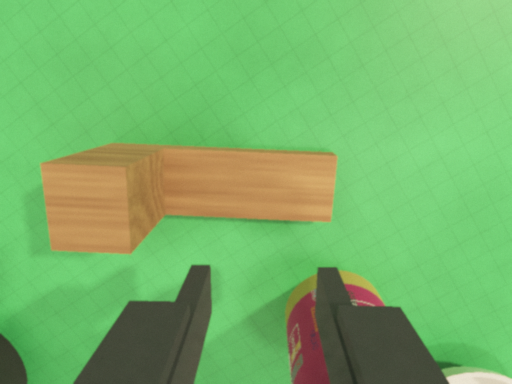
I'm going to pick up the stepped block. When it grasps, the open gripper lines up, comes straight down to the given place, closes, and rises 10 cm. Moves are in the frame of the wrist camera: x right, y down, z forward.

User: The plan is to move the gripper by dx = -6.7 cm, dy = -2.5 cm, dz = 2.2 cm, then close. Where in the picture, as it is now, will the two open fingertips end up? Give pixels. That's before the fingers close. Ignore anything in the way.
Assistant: [69, 218] and [156, 219]

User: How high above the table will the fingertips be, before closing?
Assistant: 4.0 cm

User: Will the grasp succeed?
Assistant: Yes

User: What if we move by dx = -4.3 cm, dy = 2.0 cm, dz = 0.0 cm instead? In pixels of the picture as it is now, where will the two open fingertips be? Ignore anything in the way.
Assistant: [101, 337] and [203, 339]

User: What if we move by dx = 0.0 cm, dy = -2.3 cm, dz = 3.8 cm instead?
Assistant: [221, 219] and [302, 221]
